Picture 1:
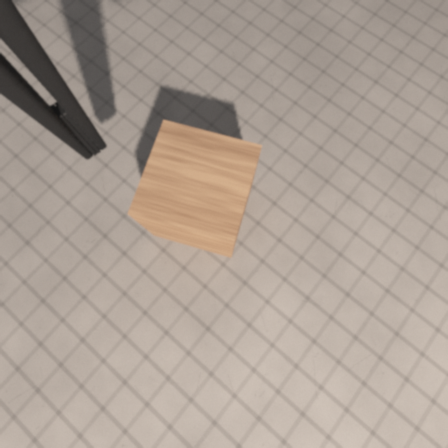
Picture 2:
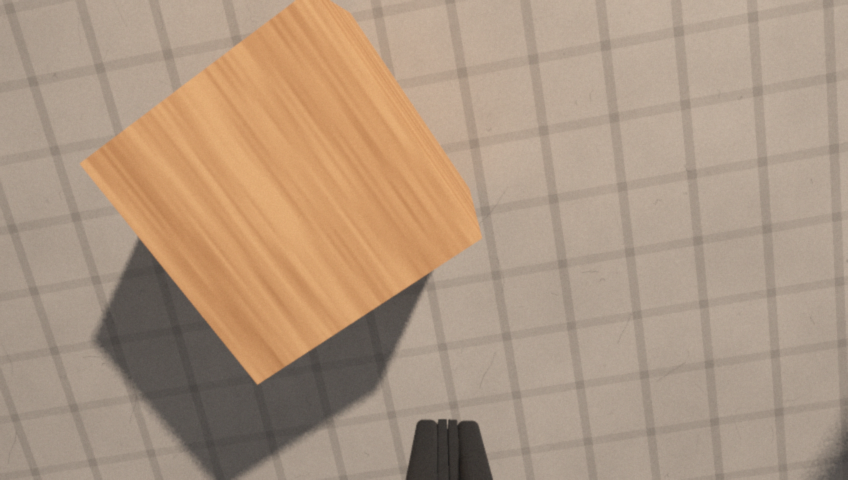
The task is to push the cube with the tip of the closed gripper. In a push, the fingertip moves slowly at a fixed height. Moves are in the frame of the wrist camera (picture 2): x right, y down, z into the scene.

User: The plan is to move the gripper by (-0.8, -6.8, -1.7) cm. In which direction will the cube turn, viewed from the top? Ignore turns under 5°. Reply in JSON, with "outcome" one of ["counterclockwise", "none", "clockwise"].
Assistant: {"outcome": "counterclockwise"}

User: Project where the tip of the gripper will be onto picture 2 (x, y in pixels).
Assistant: (413, 158)

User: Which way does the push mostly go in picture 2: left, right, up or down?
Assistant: up

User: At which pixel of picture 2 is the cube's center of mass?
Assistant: (308, 178)

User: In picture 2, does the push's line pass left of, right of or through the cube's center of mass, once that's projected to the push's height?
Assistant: Right of it
